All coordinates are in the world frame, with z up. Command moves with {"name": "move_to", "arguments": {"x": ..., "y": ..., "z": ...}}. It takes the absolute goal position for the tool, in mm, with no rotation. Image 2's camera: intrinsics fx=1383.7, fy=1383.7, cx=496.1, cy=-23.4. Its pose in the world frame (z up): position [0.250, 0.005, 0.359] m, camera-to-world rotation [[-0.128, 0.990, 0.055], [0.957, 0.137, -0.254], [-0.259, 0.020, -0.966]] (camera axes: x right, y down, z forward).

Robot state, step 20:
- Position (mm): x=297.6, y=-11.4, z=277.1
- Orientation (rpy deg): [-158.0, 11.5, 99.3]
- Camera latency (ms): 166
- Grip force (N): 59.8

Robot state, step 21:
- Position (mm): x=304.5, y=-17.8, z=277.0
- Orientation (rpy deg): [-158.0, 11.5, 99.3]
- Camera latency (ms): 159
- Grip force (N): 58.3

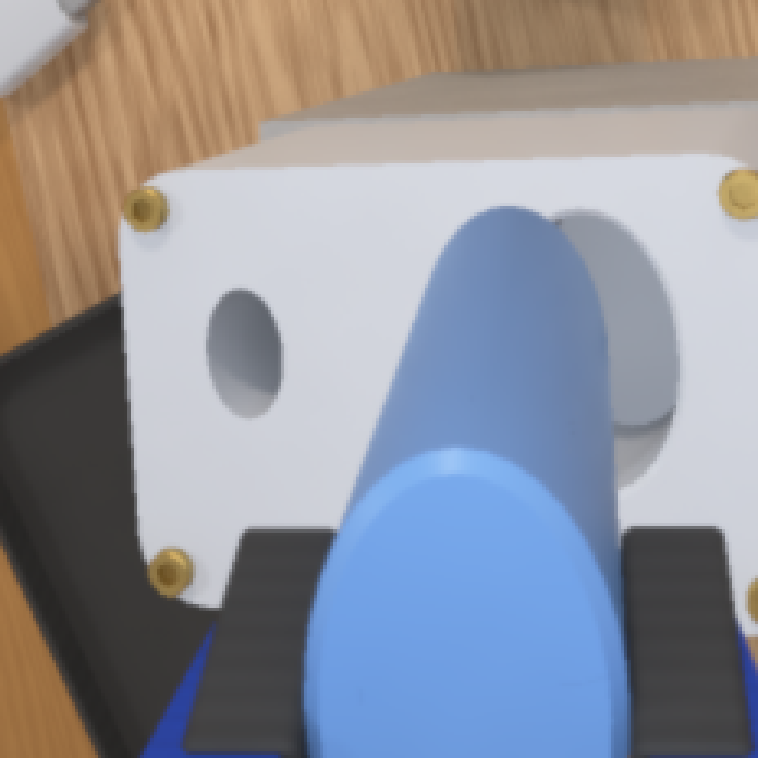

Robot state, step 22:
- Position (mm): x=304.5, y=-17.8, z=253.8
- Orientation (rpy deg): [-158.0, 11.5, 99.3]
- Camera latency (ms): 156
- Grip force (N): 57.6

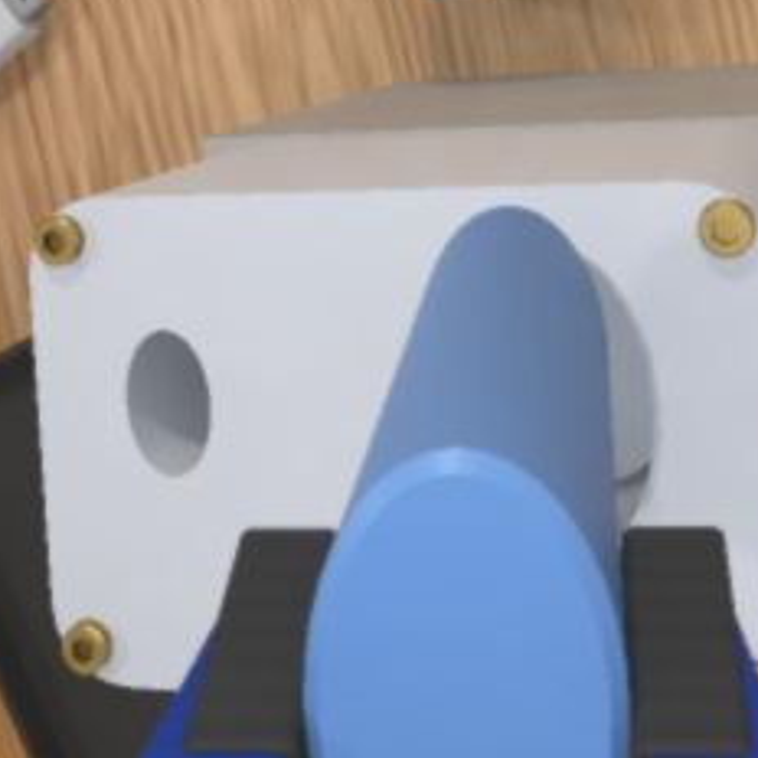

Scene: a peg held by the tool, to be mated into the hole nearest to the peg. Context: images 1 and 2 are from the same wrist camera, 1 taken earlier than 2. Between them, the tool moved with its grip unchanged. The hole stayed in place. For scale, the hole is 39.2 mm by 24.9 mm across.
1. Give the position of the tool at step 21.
x=304.5, y=-17.8, z=277.0

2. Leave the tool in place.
{"name": "move_to", "arguments": {"x": 304.5, "y": -17.8, "z": 253.8}}
